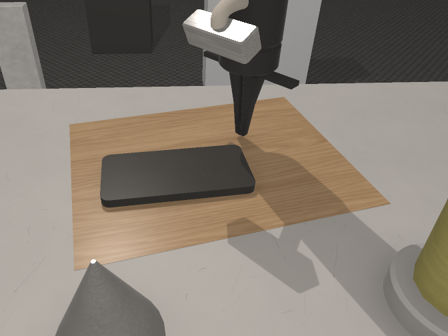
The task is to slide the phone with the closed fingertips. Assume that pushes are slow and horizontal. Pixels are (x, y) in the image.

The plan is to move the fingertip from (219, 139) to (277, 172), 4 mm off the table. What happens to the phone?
It slides, and turns clockwise by about 10° (seen from above).
